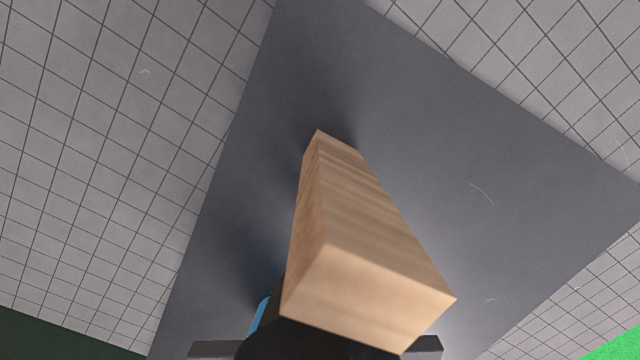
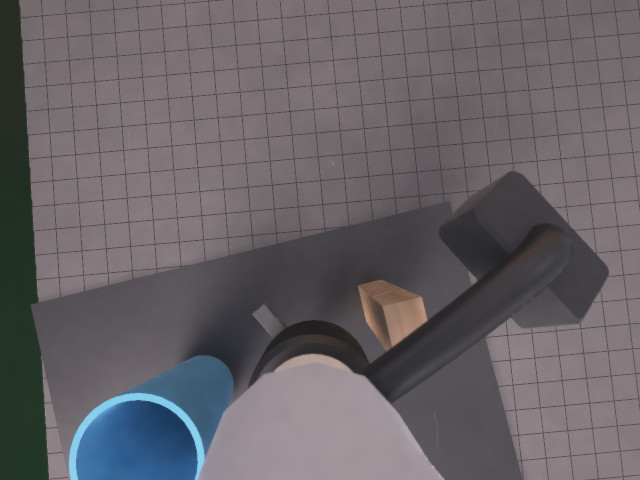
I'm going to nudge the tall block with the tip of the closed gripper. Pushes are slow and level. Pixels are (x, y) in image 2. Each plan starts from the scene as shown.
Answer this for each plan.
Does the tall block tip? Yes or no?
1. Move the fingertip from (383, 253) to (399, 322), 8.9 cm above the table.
Yes
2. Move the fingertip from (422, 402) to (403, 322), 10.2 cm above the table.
Yes
